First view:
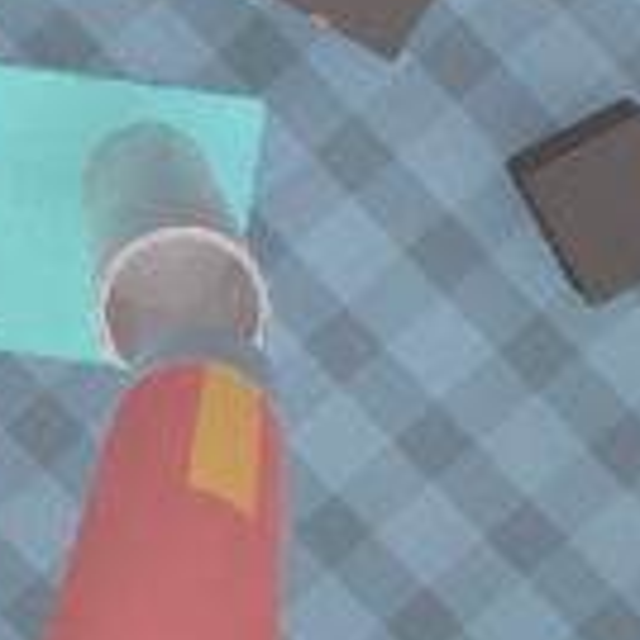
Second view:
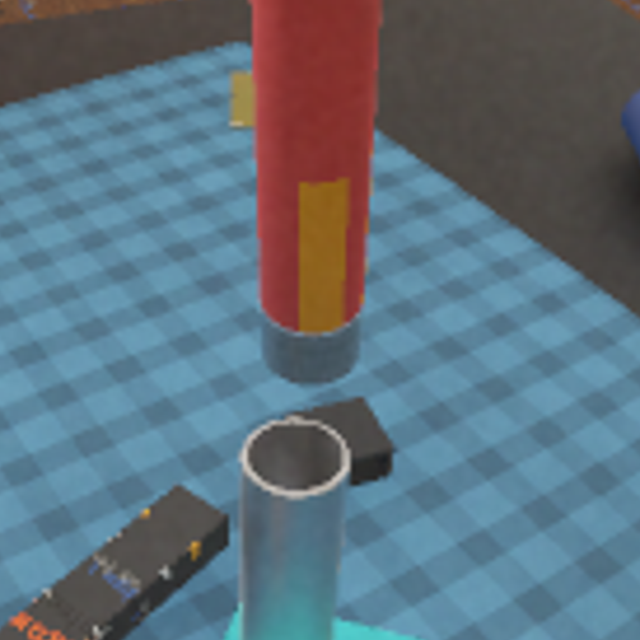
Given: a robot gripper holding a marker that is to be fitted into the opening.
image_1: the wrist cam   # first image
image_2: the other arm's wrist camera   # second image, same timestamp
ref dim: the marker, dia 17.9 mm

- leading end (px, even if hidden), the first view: (202, 400)
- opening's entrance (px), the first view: (182, 312)
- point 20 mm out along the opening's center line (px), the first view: (196, 363)
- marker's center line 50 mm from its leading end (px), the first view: (170, 604)
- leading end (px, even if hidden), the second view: (311, 351)
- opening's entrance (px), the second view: (295, 455)
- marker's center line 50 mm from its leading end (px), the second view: (314, 129)
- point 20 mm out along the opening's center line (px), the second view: (299, 379)
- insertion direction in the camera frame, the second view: [-0.02, 0.76, 0.65]
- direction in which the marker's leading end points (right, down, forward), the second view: [0.01, 0.66, 0.75]
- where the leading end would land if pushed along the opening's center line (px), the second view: (305, 456)
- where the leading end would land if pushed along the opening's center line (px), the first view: (183, 327)
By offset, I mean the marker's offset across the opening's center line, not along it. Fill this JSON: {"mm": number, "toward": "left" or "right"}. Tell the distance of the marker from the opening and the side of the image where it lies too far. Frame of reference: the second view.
{"mm": 2, "toward": "right"}
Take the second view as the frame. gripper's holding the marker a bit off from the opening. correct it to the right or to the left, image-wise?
to the left
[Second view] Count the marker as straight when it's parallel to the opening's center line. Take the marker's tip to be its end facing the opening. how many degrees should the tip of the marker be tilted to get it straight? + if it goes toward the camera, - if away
+8°
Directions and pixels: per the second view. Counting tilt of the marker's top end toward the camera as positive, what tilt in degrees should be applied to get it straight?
-8°
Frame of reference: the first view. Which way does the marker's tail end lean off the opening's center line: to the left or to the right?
left
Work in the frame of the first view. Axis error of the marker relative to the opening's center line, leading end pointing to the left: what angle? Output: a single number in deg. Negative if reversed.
-8
